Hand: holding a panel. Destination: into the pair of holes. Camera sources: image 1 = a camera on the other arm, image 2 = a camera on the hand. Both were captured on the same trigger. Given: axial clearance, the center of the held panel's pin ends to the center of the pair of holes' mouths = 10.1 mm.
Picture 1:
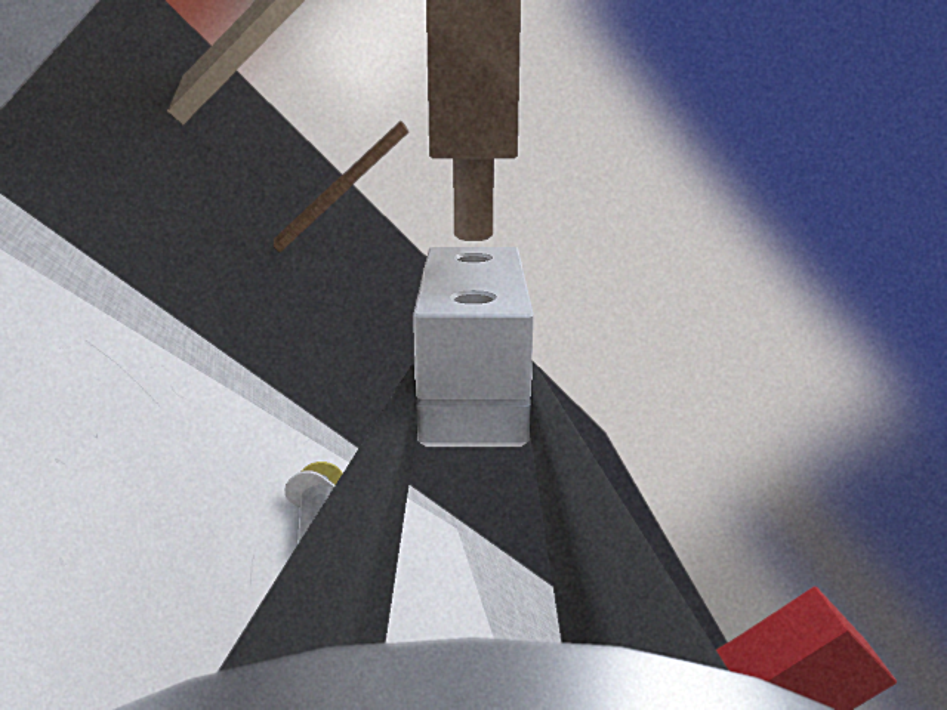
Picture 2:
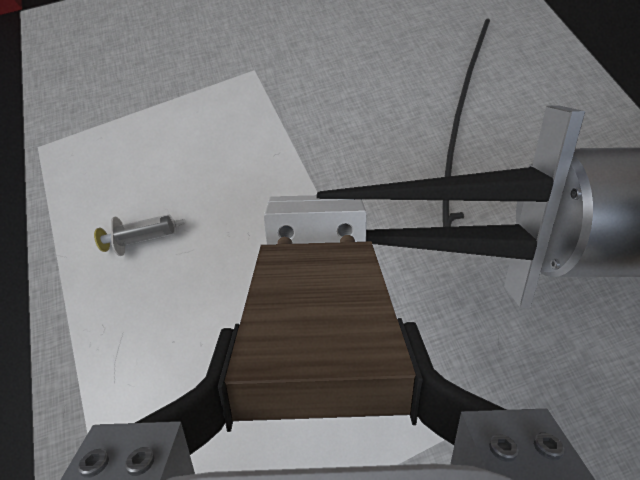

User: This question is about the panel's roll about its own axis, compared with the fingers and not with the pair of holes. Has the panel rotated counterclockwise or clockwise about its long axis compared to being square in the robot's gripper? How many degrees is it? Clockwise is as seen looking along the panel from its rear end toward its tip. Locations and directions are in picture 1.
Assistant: 0 degrees
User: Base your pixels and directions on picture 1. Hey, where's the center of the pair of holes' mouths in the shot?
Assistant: (473, 275)
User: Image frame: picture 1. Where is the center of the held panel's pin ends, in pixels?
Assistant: (473, 221)
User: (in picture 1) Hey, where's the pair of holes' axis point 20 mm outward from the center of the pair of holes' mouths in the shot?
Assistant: (473, 164)
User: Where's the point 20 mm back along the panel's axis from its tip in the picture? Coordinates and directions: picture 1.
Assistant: (473, 103)
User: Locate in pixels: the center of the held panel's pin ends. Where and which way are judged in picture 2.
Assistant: (316, 241)
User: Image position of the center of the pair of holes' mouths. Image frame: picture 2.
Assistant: (315, 231)
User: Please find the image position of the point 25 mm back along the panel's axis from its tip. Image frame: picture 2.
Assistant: (317, 272)
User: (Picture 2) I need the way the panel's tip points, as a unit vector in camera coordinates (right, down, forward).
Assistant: [-0.02, -0.44, 0.90]
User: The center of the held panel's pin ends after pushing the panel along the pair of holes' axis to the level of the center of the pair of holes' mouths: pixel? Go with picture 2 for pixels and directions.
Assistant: (315, 231)
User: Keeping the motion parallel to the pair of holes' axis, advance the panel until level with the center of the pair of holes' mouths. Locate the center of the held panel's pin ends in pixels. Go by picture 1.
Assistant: (473, 275)
